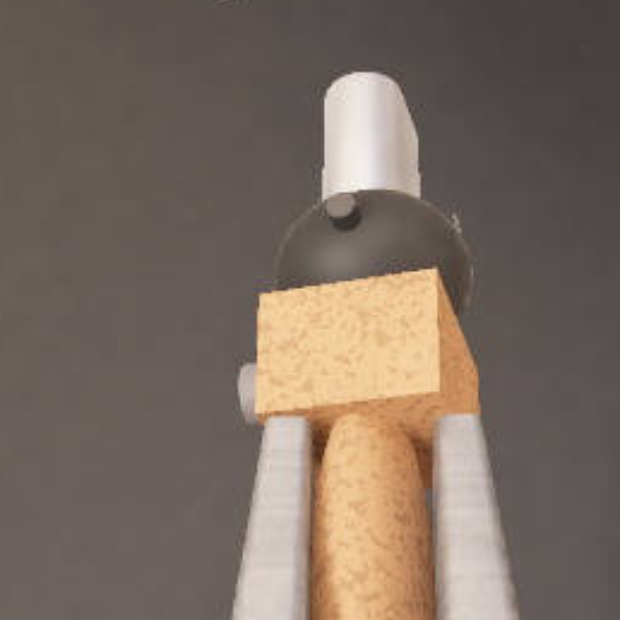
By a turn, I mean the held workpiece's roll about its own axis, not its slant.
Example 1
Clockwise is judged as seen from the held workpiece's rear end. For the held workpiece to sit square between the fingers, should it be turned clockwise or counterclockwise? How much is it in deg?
clockwise, 14°
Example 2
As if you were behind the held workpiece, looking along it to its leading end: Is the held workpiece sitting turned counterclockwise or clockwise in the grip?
counterclockwise
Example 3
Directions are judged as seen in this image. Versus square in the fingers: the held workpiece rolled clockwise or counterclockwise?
counterclockwise
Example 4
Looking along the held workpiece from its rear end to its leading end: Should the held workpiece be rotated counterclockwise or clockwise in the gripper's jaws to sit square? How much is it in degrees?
clockwise, 14°
